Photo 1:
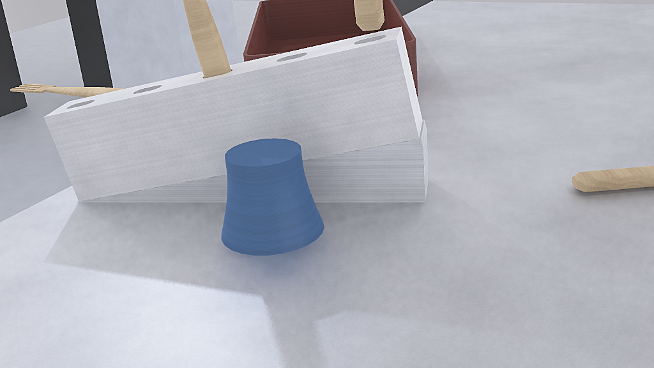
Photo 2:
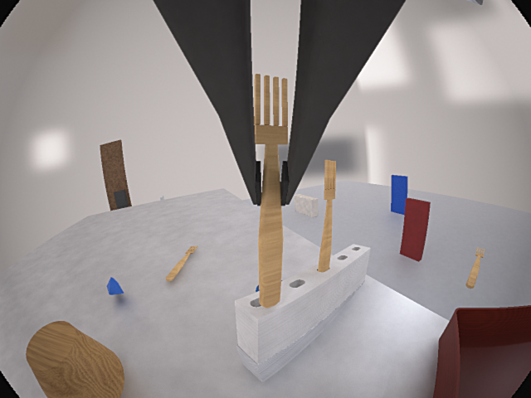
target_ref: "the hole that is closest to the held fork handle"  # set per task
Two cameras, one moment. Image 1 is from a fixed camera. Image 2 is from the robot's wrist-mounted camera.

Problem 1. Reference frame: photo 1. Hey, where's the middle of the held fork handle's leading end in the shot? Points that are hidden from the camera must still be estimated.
(371, 29)
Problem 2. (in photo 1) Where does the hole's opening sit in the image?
(370, 39)
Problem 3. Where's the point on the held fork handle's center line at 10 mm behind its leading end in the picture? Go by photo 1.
(369, 10)
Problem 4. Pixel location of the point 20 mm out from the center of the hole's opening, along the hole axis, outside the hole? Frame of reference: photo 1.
(360, 1)
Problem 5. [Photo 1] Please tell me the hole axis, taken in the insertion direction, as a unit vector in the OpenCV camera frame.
[0.25, 0.90, 0.35]
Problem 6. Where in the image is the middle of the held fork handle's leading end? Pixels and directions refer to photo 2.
(269, 304)
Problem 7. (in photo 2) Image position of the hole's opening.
(260, 301)
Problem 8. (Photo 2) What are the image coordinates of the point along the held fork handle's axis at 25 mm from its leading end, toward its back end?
(270, 278)
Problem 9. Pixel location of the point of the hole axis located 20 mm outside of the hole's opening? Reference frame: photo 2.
(260, 279)
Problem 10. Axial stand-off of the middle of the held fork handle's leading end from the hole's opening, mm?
2.8 mm
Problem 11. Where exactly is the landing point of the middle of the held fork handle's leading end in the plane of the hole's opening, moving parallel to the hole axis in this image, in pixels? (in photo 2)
(269, 307)
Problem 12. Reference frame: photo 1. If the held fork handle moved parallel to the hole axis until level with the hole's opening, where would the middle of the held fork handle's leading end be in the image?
(372, 35)
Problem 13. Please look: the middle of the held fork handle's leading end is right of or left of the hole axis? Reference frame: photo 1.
Right
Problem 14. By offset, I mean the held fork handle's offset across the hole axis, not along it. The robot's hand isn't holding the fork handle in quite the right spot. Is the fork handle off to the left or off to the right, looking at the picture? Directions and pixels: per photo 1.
It's off to the right.
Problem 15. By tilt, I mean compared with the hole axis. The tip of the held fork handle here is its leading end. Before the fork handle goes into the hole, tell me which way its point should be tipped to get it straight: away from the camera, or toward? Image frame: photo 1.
Away
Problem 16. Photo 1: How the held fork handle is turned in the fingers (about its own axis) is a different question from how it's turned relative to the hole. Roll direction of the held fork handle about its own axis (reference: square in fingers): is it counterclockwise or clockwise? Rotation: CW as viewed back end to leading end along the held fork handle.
Counterclockwise
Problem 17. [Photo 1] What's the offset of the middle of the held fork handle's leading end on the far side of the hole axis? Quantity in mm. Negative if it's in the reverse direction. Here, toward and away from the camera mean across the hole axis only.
+10.6
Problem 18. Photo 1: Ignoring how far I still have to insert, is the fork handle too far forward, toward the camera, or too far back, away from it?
It's too far back.
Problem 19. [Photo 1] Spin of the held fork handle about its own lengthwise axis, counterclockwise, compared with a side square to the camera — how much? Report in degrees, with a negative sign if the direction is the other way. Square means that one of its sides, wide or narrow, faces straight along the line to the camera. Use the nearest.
-24.9
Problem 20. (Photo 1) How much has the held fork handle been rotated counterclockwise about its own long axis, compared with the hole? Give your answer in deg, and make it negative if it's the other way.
-16.1
